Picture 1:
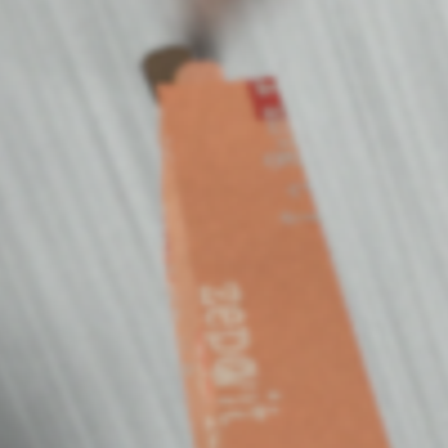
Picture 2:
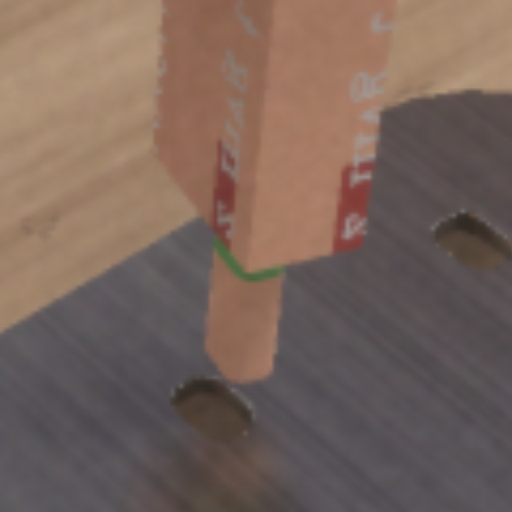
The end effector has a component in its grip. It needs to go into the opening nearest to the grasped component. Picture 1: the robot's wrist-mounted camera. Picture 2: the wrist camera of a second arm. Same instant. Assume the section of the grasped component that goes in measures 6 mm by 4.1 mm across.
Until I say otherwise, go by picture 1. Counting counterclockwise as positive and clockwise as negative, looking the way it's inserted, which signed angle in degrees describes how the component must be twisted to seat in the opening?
16°
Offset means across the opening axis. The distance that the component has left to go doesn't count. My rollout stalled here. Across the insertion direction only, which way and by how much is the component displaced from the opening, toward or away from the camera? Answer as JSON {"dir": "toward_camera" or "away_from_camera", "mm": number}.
{"dir": "toward_camera", "mm": 1.0}
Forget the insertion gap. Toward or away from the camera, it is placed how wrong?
Too much toward the camera
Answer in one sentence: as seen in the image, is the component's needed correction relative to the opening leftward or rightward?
Its needed correction is leftward.
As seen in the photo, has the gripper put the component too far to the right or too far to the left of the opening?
It has put it too far to the right.
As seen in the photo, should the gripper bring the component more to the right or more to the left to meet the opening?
It should bring it more to the left.
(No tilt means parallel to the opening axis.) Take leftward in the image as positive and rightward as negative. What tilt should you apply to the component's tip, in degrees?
-6°
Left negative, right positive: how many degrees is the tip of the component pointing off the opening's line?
-6°
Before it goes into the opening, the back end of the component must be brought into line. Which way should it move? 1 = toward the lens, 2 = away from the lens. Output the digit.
2
